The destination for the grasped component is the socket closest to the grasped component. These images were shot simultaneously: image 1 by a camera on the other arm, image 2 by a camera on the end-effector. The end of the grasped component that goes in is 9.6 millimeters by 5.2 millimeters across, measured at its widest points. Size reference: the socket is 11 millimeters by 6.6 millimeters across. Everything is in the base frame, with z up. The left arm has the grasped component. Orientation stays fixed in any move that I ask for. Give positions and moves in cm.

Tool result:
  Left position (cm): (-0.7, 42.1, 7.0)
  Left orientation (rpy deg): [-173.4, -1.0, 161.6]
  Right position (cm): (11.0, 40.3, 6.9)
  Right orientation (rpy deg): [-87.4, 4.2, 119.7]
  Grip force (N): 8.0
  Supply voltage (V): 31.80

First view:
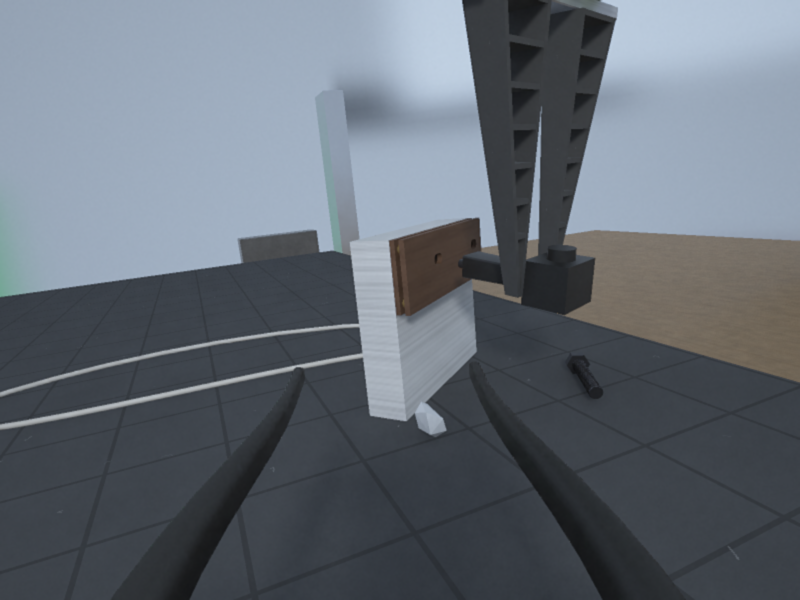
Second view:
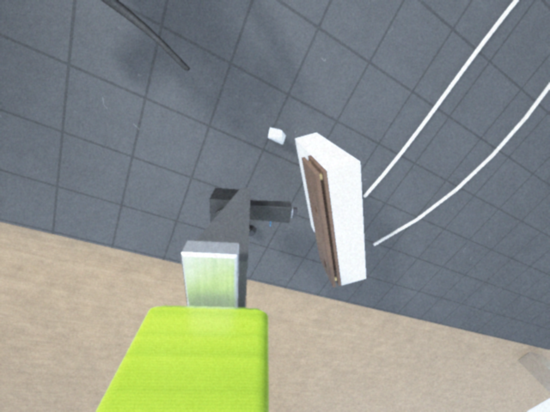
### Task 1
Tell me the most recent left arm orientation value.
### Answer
[-173.4, -1.0, 161.6]

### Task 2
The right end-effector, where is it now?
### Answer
(11.0, 40.3, 6.9)
